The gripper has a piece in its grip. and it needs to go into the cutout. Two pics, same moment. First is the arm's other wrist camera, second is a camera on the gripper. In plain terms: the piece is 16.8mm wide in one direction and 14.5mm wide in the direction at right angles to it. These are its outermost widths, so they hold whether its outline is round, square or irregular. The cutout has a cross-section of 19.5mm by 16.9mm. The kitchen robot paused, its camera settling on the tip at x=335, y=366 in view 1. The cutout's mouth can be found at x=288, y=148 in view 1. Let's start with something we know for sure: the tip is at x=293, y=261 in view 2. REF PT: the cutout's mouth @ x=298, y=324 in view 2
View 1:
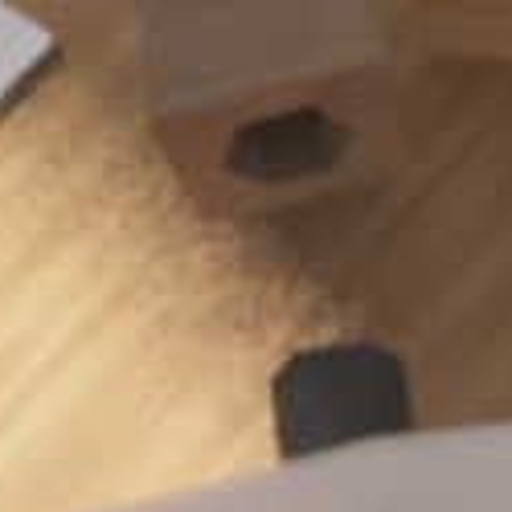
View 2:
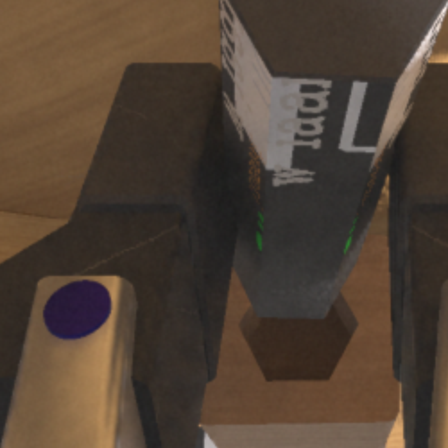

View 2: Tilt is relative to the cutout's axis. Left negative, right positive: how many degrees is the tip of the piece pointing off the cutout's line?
-4°
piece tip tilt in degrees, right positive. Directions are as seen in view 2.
-4
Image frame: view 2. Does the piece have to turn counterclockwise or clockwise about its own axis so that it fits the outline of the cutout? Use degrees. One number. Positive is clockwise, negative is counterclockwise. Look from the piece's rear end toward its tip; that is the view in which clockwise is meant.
-1
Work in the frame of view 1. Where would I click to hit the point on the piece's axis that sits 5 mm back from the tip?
x=340, y=404
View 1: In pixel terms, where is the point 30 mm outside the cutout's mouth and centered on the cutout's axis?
x=331, y=349
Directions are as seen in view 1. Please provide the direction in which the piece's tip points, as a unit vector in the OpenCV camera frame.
[-0.12, -0.91, 0.39]
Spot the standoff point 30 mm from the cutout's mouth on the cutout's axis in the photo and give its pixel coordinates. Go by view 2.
x=293, y=268
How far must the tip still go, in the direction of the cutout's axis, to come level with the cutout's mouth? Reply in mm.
32.2 mm
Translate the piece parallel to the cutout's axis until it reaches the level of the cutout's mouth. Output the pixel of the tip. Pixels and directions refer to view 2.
x=298, y=322
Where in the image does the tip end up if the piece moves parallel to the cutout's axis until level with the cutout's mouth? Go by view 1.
x=288, y=149
